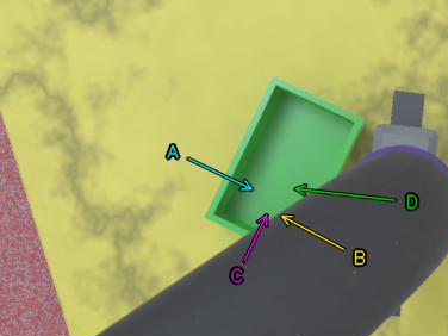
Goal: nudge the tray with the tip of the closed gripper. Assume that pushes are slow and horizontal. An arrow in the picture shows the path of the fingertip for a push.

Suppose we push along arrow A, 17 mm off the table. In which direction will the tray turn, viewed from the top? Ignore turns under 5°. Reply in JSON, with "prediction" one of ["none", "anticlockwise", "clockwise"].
{"prediction": "anticlockwise"}
